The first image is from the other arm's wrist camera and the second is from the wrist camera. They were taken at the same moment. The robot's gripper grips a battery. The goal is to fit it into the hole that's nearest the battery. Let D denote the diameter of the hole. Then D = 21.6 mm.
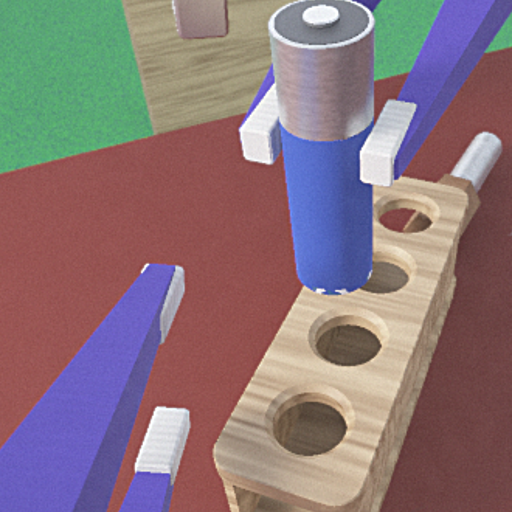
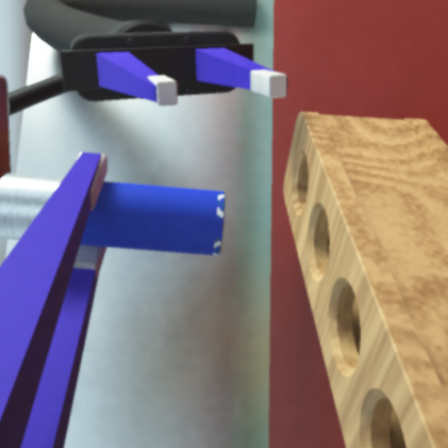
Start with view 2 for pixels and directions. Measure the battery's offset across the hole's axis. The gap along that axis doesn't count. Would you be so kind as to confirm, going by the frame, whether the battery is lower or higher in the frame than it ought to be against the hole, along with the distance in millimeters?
Higher, 4.6 mm
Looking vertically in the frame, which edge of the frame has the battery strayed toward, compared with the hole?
The top edge
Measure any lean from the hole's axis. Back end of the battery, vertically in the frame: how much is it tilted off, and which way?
2°, up
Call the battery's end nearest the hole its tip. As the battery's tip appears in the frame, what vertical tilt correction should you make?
Tip tilted up
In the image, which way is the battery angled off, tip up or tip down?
Tip down
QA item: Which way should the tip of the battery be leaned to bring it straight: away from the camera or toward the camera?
The tip should be leaned 2° away from the camera.
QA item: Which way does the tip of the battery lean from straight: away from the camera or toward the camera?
The tip leans 2° toward the camera.
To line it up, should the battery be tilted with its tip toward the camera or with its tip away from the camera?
Tilt it 2° with its tip away from the camera.
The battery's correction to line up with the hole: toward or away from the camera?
Toward
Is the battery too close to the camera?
No.
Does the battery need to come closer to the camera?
Yes.
